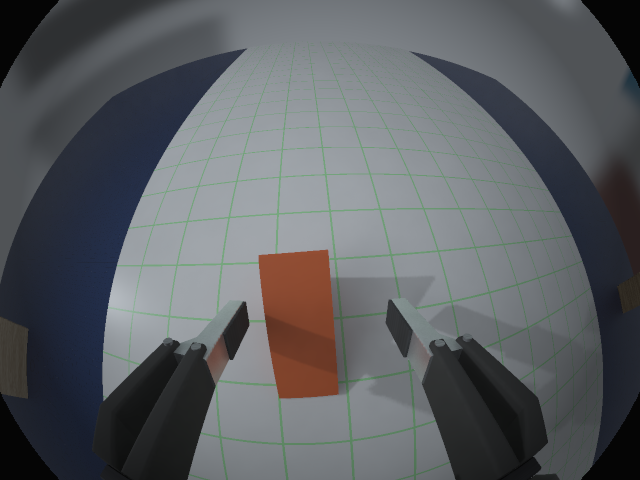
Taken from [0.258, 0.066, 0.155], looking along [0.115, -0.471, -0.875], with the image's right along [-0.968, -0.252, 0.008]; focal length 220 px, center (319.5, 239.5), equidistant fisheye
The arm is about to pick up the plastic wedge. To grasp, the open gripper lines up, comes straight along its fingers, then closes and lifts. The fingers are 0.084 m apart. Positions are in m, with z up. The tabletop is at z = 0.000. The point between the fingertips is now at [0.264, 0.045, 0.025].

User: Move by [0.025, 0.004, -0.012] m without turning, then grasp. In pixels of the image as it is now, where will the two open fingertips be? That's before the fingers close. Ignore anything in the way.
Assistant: [219, 309] and [343, 312]

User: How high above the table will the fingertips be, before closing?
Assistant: 0.013 m

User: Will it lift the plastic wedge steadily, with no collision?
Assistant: Yes.

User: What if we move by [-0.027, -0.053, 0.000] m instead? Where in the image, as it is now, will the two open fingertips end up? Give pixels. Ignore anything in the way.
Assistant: [314, 248] and [430, 245]

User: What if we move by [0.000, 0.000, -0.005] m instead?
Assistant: [250, 314] and [384, 313]

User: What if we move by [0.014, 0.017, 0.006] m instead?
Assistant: [215, 330] and [361, 333]

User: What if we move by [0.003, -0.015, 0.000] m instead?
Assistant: [251, 289] and [385, 287]

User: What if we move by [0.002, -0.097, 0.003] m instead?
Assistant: [292, 189] and [397, 190]
